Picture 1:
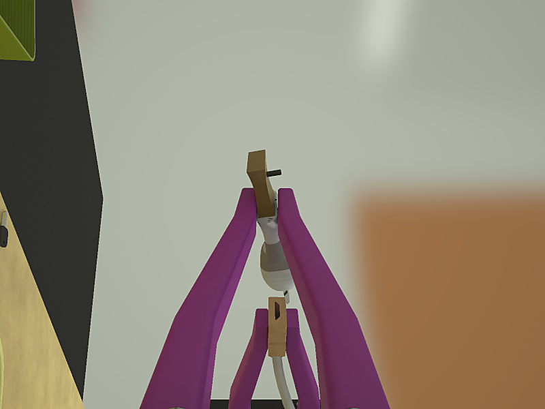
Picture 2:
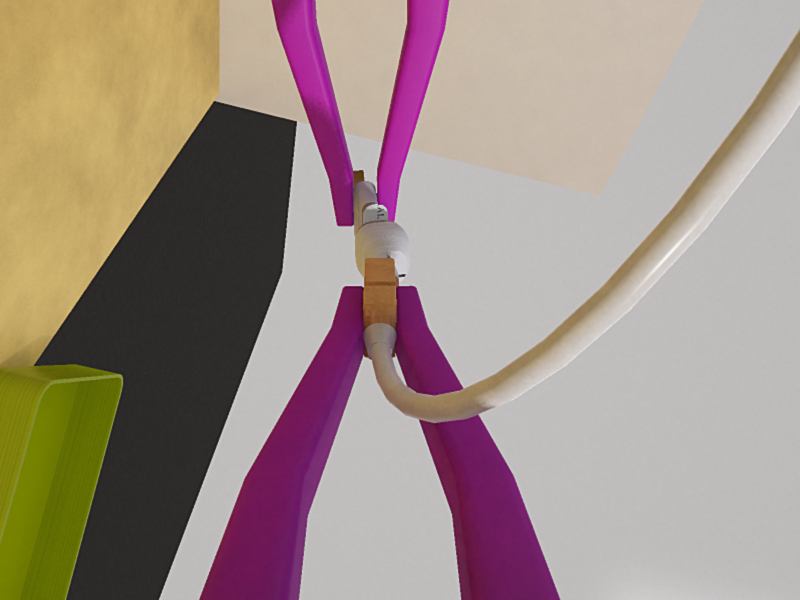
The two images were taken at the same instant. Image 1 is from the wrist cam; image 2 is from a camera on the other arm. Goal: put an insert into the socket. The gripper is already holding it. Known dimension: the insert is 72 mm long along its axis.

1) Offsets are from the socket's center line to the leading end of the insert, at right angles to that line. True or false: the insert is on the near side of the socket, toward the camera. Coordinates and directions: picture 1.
False
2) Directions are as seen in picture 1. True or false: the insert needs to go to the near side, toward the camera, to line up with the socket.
True
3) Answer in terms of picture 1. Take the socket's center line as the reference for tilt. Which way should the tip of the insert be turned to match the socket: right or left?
Left
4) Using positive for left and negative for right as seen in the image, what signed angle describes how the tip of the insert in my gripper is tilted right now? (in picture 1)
-11°
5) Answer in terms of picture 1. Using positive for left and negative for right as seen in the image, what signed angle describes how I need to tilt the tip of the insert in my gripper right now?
11°
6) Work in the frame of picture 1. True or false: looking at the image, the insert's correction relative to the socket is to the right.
False
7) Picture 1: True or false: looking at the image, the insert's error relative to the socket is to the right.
True
